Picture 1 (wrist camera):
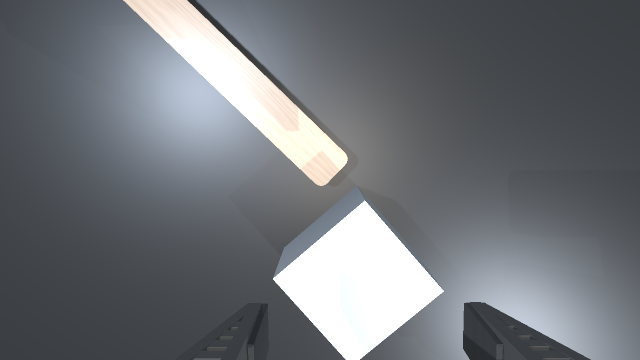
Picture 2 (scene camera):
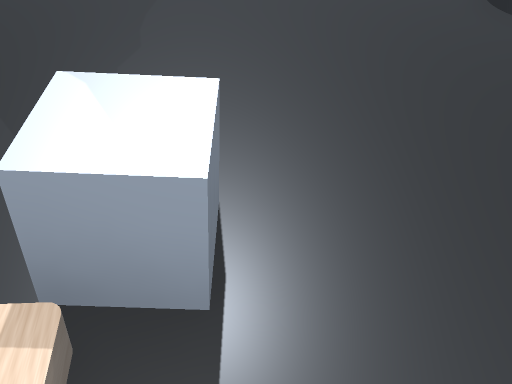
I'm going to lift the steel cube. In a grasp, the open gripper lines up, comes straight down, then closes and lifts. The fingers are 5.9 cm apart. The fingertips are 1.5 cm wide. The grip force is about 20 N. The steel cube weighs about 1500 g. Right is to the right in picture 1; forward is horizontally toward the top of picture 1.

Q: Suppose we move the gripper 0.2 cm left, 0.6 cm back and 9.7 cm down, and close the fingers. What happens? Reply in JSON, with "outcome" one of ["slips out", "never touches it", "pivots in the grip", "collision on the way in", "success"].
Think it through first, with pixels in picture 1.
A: Open fingertips: (289, 256) and (403, 255)
Their height above the table: 3.5 cm
Way in: a finger hits the steel cube at (411, 254).
Answer: {"outcome": "collision on the way in"}

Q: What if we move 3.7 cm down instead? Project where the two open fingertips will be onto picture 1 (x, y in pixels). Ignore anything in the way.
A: (280, 284) and (434, 284)

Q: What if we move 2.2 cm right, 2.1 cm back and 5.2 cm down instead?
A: (336, 321) and (476, 320)

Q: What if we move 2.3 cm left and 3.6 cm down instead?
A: (220, 285) and (374, 284)
